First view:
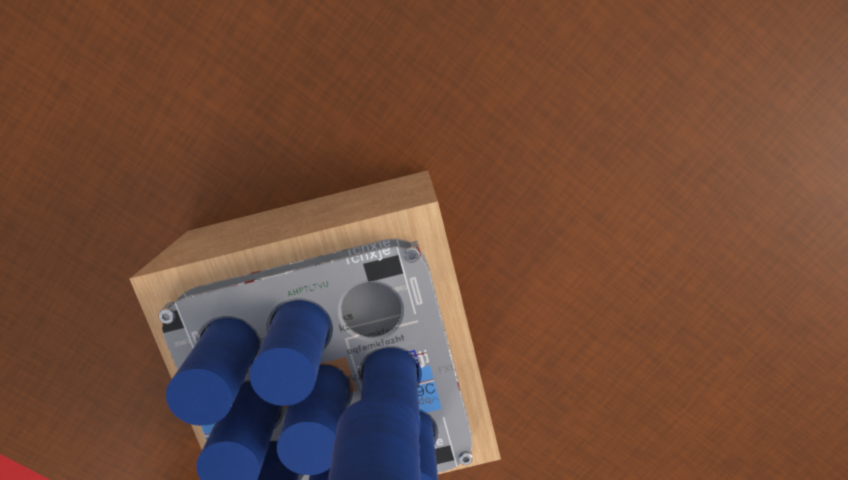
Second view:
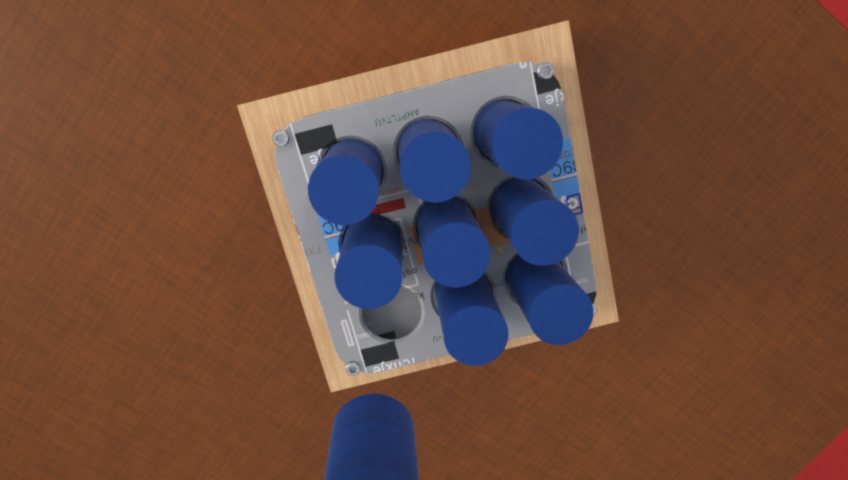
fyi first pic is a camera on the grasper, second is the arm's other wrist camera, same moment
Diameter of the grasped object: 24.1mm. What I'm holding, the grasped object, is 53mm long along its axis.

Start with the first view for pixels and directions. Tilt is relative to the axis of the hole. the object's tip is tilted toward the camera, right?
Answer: yes

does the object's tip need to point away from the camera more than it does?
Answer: yes
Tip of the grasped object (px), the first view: (377, 431)
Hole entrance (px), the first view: (371, 311)
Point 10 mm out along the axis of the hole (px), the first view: (370, 320)
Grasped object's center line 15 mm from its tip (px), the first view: (375, 467)
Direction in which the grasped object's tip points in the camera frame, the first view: [-0.03, -0.34, 0.94]
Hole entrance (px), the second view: (391, 313)
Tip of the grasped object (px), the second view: (373, 431)
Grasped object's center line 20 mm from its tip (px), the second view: (372, 472)
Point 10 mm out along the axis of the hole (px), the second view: (391, 322)
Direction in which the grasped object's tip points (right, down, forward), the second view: [-0.06, -0.22, 0.97]
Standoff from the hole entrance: 88.3 mm
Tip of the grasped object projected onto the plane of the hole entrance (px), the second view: (380, 313)
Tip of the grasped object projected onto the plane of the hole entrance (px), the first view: (382, 310)
